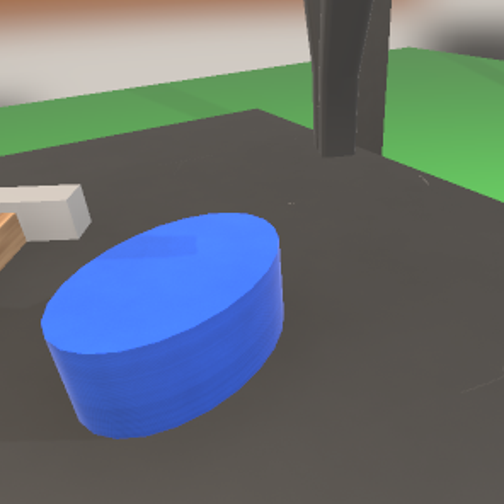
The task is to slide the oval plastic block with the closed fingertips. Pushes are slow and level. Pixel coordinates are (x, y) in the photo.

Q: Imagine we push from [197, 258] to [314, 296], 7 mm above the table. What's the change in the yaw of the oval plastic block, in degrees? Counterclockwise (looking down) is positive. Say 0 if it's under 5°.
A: -43
